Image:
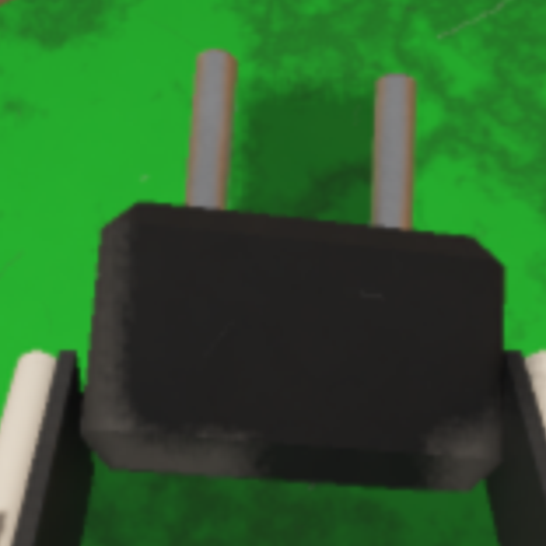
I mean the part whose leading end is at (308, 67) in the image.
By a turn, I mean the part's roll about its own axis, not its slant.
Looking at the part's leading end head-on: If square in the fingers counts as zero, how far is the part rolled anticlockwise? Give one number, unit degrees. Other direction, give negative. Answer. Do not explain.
9
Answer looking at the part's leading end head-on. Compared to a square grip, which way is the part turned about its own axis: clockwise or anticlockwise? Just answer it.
anticlockwise
